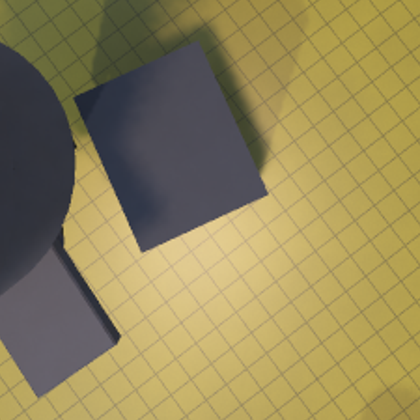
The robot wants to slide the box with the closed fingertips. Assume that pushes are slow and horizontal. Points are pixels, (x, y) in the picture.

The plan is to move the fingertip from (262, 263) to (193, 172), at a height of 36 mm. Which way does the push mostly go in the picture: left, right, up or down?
up

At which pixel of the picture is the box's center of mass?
(176, 142)

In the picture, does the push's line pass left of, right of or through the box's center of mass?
Through it

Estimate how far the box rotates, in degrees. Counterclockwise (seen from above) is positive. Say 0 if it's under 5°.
0
